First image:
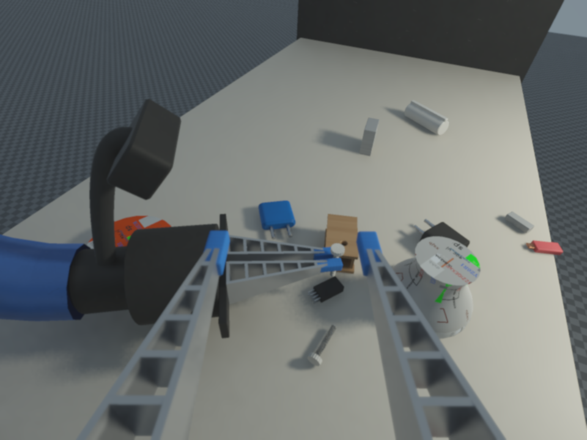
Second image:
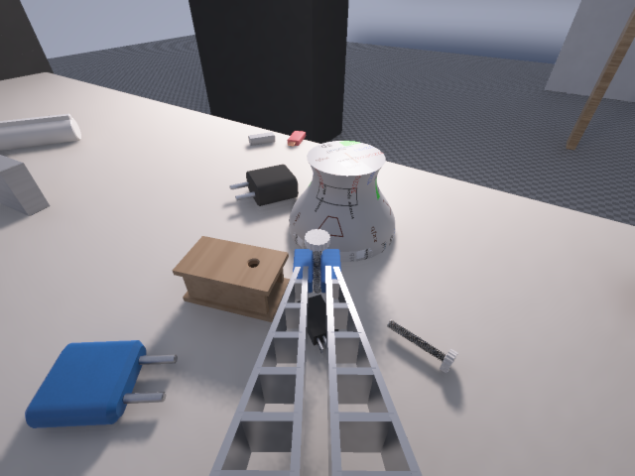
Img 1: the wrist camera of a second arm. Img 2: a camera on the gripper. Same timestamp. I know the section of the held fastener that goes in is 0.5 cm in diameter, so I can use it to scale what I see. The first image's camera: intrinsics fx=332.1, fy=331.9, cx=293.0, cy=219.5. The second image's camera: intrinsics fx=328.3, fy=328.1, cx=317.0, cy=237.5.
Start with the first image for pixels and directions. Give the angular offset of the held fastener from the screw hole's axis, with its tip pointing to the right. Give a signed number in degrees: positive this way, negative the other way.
0
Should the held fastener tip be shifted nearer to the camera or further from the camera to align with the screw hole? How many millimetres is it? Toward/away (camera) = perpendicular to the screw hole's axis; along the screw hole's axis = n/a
Further, 42.6 mm
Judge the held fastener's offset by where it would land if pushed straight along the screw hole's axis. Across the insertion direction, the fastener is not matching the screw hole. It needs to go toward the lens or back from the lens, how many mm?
Back from the lens, 42.6 mm.
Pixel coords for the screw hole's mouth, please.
(344,243)
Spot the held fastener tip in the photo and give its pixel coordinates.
(332,274)
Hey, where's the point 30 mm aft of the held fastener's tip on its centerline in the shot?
(336,253)
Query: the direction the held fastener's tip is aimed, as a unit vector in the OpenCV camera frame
[-0.04, 0.72, 0.69]
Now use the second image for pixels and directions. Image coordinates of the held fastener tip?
(317,290)
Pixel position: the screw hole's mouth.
(253,262)
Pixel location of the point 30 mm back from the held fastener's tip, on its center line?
(317,247)
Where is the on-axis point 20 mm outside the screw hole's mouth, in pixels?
(248,236)
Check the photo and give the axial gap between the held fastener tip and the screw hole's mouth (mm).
0.1 mm
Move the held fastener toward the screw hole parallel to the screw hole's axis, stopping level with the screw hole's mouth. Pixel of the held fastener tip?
(317,290)
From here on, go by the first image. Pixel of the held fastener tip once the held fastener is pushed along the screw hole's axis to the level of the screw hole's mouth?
(332,274)
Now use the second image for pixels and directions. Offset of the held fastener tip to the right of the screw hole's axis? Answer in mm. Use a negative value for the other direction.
+33.9
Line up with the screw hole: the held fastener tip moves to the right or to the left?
Left
